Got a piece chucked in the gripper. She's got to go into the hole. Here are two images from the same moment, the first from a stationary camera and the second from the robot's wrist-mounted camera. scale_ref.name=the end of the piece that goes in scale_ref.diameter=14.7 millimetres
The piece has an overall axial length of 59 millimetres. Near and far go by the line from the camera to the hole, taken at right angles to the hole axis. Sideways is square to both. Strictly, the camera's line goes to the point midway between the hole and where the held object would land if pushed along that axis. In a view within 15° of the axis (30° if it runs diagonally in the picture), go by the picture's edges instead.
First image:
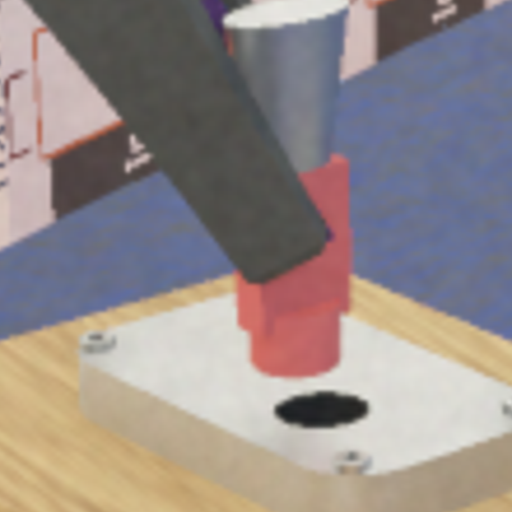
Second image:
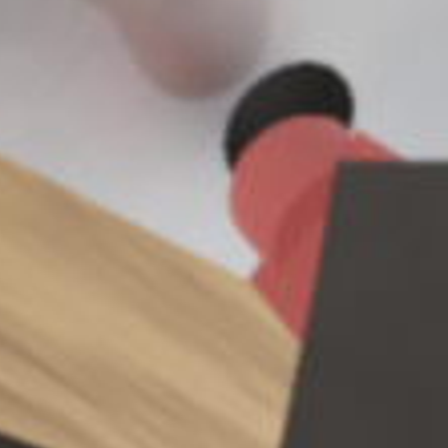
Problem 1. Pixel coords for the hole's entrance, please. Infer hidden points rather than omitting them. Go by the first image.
(322, 409)
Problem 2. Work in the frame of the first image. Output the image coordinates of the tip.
(295, 362)
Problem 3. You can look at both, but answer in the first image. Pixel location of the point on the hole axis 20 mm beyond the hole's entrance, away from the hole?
(318, 294)
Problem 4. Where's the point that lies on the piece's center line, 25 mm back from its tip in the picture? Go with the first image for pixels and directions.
(292, 216)
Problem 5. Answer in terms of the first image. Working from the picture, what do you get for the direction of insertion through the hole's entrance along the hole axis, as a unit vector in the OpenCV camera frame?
[-0.02, 0.93, 0.36]
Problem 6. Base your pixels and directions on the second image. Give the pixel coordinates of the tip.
(291, 178)
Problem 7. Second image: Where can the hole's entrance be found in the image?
(290, 127)
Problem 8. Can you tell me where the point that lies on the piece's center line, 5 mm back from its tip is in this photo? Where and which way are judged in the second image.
(314, 204)
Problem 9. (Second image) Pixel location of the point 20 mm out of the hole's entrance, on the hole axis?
(383, 226)
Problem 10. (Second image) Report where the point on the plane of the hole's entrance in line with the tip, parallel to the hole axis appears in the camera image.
(256, 139)
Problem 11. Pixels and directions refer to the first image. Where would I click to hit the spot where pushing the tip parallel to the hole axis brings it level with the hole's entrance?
(297, 409)
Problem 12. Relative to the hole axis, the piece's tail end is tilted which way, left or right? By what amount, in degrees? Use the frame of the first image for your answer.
0 deg
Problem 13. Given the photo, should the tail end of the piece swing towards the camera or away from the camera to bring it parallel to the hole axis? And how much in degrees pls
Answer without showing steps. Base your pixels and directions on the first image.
0 deg
